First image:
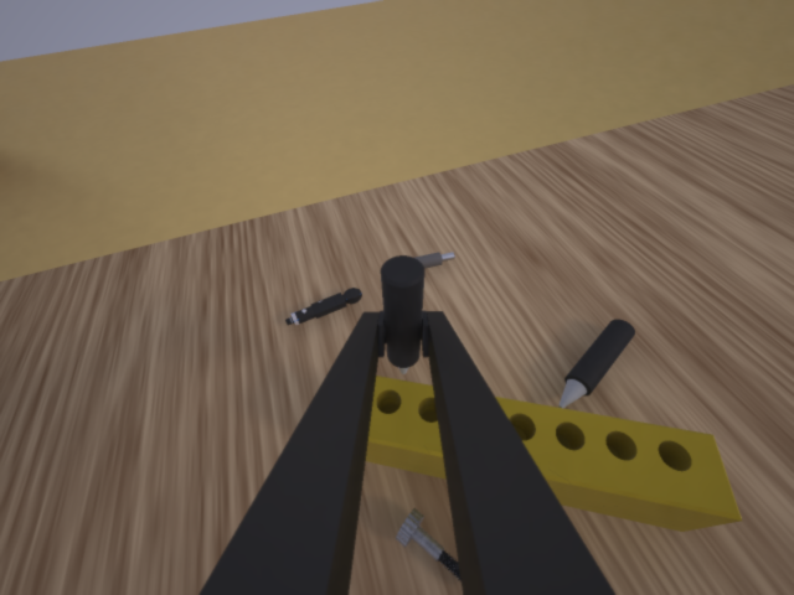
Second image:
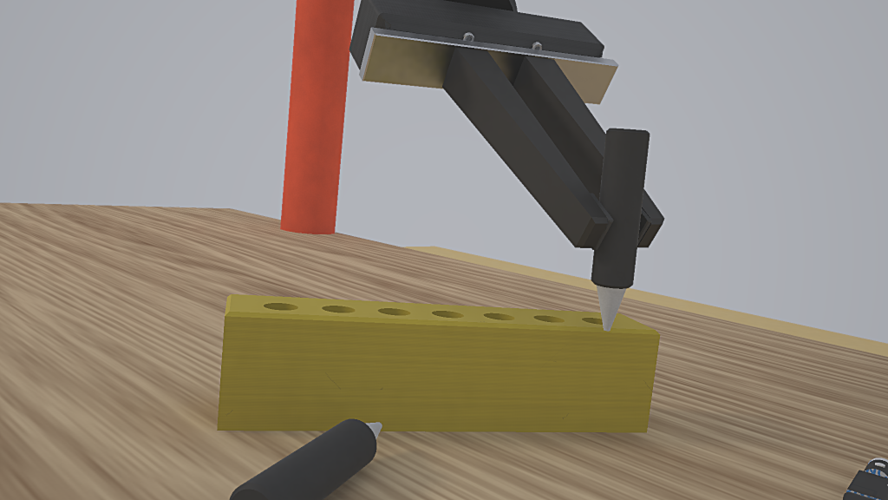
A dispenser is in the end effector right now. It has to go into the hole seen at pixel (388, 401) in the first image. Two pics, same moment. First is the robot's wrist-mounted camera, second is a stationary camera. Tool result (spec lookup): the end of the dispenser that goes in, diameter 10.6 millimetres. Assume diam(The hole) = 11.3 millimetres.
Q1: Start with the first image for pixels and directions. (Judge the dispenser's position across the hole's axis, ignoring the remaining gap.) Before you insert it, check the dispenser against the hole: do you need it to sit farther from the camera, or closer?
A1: Closer
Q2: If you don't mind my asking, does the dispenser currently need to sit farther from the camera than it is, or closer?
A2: closer
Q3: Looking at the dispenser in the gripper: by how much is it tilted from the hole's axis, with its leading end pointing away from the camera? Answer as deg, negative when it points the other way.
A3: -1
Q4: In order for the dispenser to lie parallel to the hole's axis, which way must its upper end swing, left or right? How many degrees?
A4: Left, 3°
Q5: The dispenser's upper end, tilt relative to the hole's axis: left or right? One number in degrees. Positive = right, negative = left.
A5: 3
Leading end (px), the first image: (403, 372)
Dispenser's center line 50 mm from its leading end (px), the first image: (403, 306)
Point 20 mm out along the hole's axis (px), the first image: (384, 382)
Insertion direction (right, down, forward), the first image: [0.06, 0.63, 0.78]
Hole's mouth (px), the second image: (597, 321)
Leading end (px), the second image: (606, 330)
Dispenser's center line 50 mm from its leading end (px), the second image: (622, 186)
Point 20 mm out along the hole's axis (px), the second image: (603, 267)
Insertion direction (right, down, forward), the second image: [-0.10, 0.99, 0.12]
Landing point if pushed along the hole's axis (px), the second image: (606, 330)
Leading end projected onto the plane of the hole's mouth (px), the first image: (403, 372)
